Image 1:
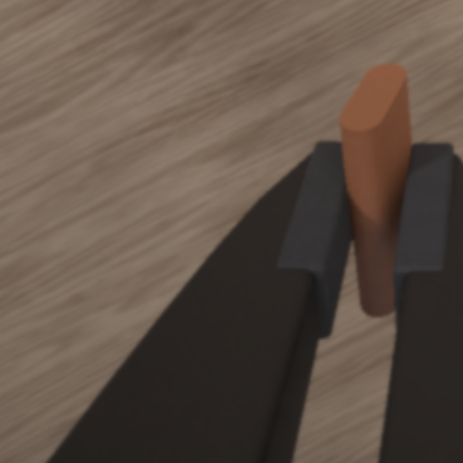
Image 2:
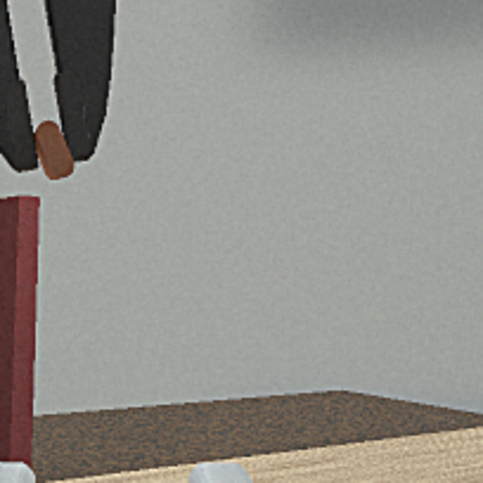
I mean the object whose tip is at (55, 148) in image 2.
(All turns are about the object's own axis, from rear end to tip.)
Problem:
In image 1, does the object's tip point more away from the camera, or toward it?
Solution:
away
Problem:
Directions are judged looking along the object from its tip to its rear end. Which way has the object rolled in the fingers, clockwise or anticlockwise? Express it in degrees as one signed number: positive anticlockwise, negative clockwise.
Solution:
13
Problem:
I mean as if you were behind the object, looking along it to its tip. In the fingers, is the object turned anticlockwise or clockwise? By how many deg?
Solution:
clockwise, 13 degrees
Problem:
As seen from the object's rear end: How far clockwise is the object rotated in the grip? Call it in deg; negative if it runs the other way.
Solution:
13
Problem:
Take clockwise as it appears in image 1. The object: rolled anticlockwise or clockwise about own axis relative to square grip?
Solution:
clockwise
